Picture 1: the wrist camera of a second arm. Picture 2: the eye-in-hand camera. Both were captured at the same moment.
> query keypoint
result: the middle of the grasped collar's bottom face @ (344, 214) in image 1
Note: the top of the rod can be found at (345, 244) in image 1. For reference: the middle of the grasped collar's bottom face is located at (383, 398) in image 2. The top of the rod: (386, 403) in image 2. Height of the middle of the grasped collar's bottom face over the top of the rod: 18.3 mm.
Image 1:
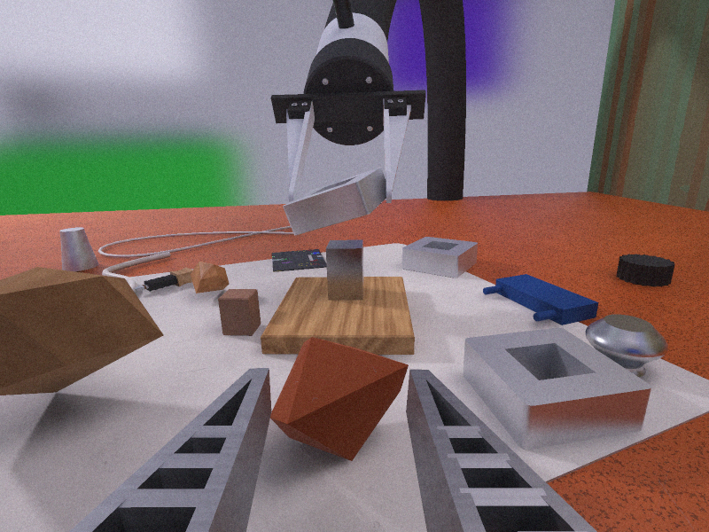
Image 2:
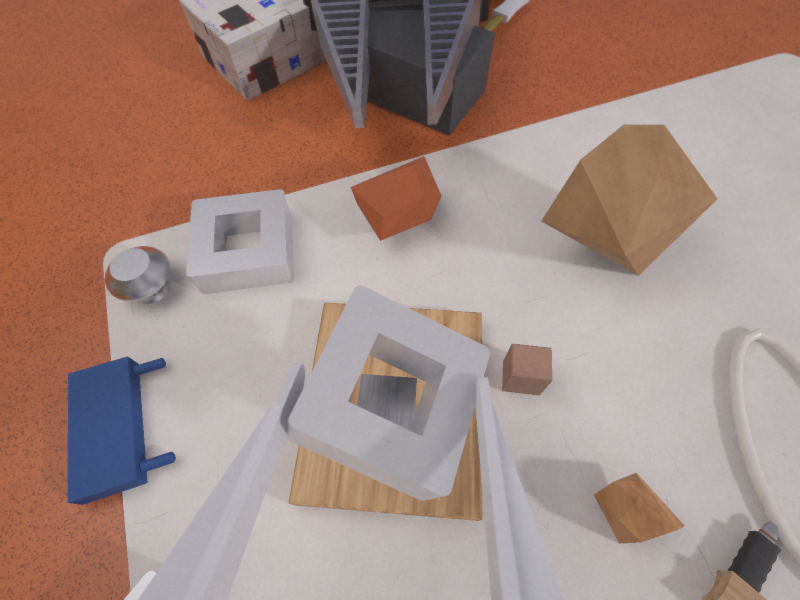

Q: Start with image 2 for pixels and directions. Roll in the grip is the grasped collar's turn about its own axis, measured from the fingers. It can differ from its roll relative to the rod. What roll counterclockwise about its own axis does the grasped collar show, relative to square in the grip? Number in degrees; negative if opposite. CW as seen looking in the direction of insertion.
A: -16
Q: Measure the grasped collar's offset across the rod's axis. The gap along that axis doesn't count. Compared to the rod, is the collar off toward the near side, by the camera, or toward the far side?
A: Toward the near side, 3 mm.
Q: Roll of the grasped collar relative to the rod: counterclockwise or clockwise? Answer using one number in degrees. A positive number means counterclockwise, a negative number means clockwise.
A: -16
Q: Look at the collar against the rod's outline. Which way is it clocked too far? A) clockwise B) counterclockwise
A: A
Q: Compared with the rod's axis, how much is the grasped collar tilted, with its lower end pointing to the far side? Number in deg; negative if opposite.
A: 4
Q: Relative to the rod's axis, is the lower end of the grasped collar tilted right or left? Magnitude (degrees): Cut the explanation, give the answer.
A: 18 degrees left
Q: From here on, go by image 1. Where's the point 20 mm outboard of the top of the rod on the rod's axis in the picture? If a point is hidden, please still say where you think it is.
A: (344, 212)
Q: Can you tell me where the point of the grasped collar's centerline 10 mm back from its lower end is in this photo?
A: (338, 198)
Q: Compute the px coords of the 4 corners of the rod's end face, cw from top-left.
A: (329, 240), (363, 239), (361, 248), (325, 248)
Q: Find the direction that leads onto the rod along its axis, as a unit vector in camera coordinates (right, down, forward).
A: [0.03, 0.95, 0.30]
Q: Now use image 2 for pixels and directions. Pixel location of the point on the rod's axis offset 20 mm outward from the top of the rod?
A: (383, 387)
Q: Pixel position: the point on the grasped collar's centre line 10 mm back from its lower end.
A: (391, 390)
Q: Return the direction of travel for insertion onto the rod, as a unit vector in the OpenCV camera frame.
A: [0.01, 0.47, 0.88]
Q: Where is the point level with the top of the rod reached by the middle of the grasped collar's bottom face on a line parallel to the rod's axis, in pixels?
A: (385, 412)
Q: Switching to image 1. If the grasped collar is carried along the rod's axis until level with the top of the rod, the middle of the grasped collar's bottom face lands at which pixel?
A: (345, 242)
